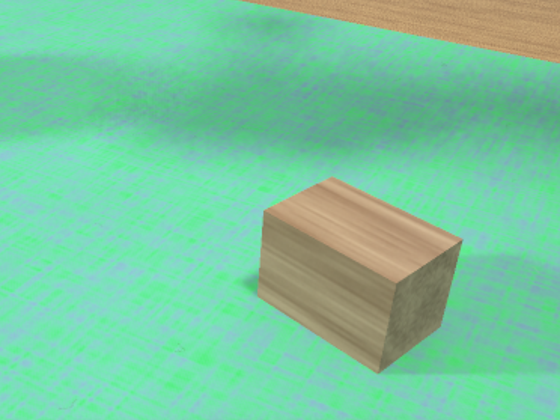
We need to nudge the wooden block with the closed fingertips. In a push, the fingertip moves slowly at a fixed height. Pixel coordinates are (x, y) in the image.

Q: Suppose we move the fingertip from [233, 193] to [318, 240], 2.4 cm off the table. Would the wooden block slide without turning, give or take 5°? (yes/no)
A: no
